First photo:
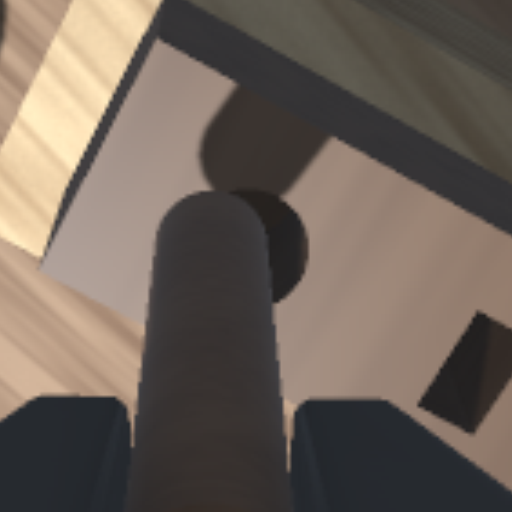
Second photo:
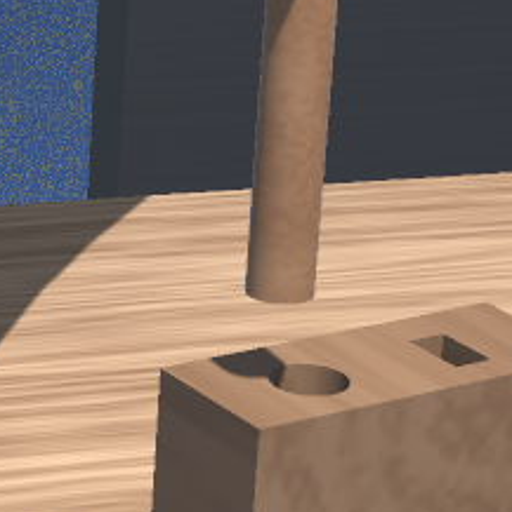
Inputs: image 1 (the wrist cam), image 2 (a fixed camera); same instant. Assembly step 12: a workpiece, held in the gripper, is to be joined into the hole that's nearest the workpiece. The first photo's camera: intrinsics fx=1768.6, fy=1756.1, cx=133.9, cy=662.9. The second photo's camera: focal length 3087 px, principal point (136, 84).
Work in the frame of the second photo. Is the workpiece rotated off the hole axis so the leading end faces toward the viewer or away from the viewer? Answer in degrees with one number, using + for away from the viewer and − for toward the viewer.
0

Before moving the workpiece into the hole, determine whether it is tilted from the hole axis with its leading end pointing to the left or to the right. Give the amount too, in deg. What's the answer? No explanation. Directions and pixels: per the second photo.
0 deg

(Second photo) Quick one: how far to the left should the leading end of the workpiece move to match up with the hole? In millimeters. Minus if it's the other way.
-5.4

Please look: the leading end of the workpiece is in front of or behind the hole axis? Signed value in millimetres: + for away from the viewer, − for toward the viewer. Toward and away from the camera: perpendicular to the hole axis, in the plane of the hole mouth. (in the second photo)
-1.5

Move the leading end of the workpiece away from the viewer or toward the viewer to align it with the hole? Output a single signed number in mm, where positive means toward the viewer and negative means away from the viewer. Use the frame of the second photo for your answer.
-1.5
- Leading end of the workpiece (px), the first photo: (210, 246)
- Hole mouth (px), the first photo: (246, 251)
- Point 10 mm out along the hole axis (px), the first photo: (248, 278)
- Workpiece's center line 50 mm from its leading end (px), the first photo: (209, 439)
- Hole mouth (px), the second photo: (309, 379)
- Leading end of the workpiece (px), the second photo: (279, 292)
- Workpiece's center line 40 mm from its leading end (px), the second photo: (298, 36)
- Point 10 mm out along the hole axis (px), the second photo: (313, 318)
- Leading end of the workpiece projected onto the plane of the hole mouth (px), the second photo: (273, 380)
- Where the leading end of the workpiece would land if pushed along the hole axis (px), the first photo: (211, 208)
